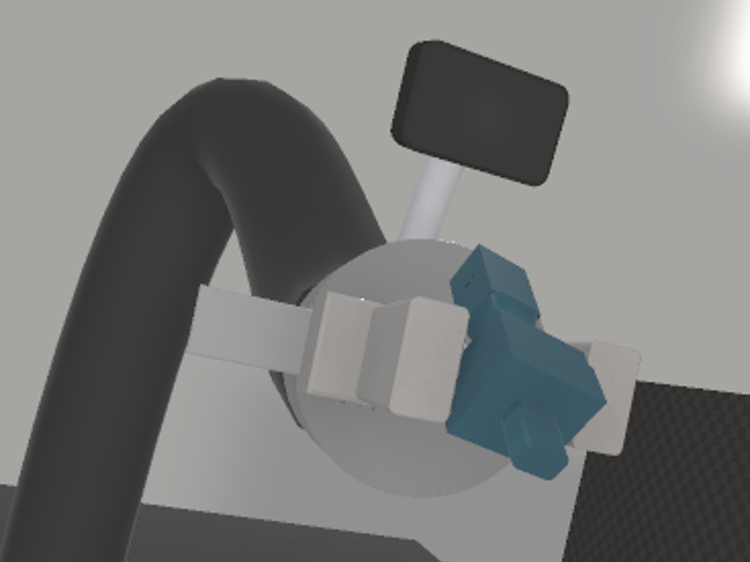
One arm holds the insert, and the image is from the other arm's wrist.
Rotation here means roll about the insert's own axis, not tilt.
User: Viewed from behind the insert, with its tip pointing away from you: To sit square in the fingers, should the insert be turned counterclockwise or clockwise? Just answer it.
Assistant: Clockwise

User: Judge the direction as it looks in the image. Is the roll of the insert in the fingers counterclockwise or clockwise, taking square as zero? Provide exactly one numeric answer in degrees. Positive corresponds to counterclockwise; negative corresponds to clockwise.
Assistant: -16

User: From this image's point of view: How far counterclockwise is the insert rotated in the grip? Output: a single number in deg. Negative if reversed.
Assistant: -16

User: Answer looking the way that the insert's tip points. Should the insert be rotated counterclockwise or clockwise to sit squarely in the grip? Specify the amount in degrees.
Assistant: Clockwise, 16°
